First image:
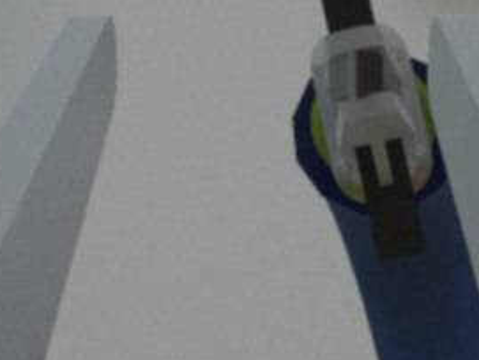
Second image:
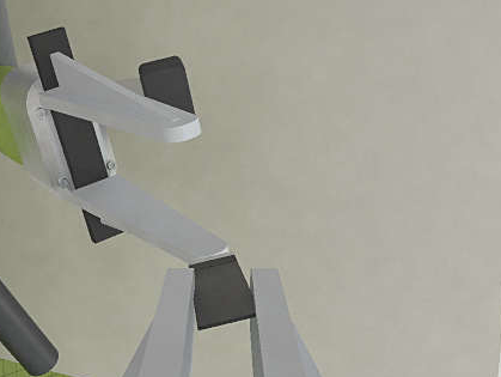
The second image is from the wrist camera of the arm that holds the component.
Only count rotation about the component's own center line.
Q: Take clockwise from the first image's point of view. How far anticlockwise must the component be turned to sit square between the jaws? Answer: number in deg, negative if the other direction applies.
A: 13
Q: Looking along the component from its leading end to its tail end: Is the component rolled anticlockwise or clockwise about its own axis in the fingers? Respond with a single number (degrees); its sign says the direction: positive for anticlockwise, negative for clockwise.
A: -13
